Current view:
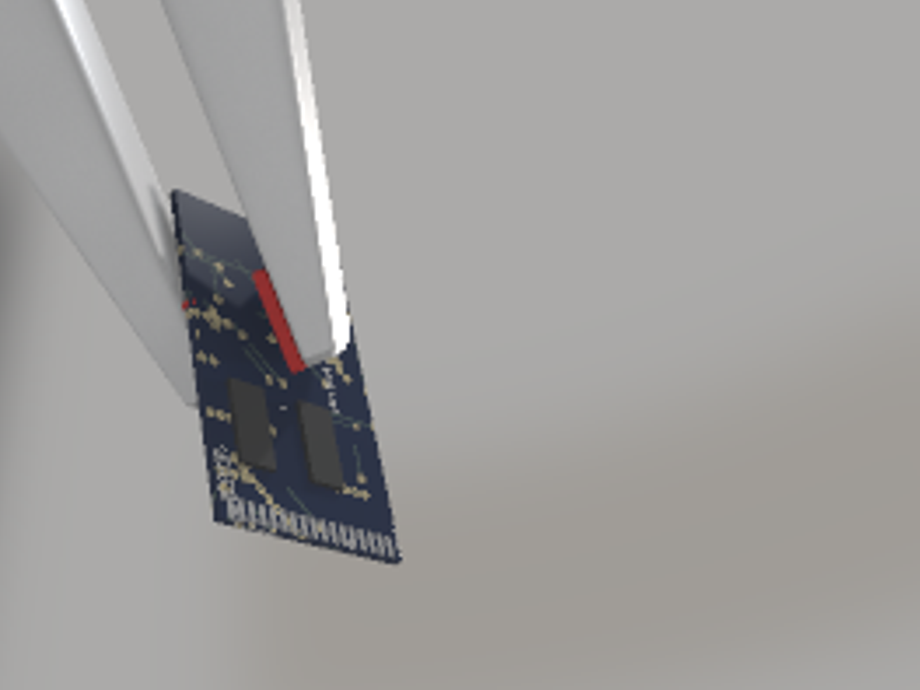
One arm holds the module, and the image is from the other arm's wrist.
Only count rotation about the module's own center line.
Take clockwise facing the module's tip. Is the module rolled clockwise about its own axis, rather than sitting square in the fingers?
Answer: no
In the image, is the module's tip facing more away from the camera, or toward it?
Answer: toward
